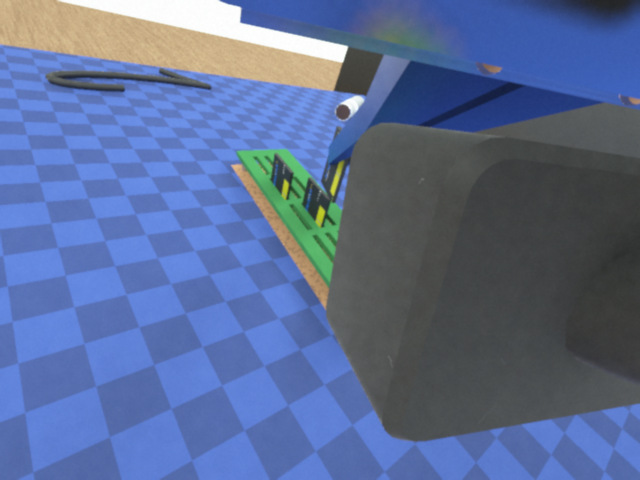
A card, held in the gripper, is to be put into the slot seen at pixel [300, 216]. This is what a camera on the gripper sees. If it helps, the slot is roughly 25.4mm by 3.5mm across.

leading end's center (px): (327, 192)
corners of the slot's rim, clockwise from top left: (288, 204), (293, 203), (313, 229), (307, 230)
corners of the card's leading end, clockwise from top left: (320, 181), (324, 182), (335, 203), (331, 202)
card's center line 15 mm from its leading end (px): (335, 166)
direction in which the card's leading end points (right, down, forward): [-0.26, 0.81, 0.53]
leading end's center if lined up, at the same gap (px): (309, 179)
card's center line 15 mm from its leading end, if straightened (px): (334, 167)
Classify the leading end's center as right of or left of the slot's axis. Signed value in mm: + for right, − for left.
11.4
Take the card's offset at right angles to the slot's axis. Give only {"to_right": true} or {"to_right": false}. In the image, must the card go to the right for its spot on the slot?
{"to_right": false}
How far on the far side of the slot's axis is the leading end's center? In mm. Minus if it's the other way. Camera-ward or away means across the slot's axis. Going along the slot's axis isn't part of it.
-8.4
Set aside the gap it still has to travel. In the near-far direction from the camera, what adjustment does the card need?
Move it farther from the camera.
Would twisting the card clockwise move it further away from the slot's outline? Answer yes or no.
Yes
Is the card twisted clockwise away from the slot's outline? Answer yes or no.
Yes
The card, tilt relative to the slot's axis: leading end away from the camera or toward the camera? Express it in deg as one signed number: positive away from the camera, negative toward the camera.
-6.3
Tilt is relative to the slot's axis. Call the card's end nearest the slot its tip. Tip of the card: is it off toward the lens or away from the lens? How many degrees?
Toward the lens, 6.3°
